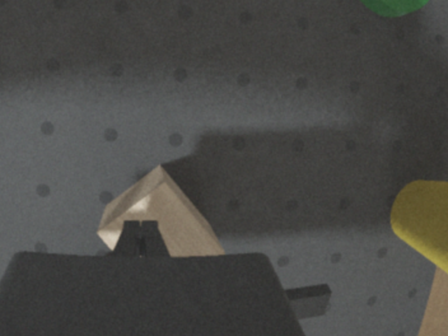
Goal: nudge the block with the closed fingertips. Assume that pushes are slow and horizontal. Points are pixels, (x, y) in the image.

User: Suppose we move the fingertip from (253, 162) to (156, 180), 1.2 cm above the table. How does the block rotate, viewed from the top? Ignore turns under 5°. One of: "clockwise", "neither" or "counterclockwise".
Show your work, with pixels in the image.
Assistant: In the image, it goes mostly left.
The center of mass is at (159, 228). Projected to the push's height, it's at (158, 220).
The push's line passes above the center of mass.
Pushing left, above the center of mass, turns it counterclockwise.
Answer: counterclockwise
